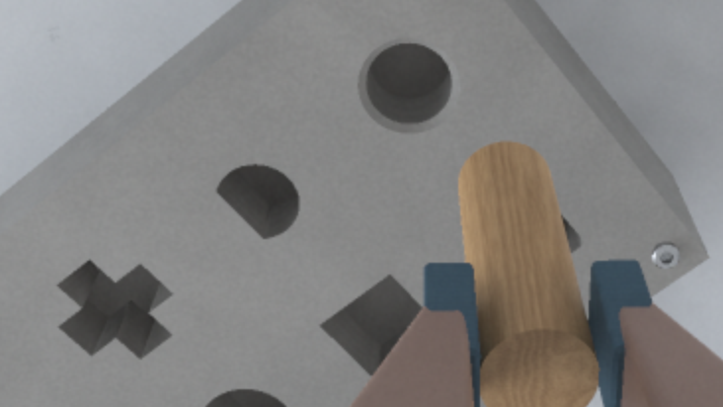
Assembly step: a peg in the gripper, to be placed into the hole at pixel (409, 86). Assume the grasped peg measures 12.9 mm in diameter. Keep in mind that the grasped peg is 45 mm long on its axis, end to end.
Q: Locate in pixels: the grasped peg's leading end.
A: [504, 183]
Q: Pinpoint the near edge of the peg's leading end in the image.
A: [502, 141]
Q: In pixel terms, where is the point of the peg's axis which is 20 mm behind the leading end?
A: [518, 259]
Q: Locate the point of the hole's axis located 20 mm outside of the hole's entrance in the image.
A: [408, 137]
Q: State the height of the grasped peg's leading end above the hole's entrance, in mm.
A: 27.2
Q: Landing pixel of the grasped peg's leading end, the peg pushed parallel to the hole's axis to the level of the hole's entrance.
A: [493, 110]
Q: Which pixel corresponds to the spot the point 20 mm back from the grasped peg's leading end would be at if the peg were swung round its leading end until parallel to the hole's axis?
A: [515, 253]
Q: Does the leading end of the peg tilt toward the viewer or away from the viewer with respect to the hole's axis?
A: toward
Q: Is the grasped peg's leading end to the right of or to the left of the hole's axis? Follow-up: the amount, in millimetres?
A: 12.8 mm right
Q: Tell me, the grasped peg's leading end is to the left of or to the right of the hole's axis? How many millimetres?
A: 12.8 mm right
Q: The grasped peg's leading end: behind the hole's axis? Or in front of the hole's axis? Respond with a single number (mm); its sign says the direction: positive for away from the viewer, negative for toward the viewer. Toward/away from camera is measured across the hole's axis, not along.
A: +4.9
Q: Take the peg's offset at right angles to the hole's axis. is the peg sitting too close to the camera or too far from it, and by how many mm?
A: too far from the camera, 4.9 mm
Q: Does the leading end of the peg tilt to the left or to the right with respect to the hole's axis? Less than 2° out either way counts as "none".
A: none
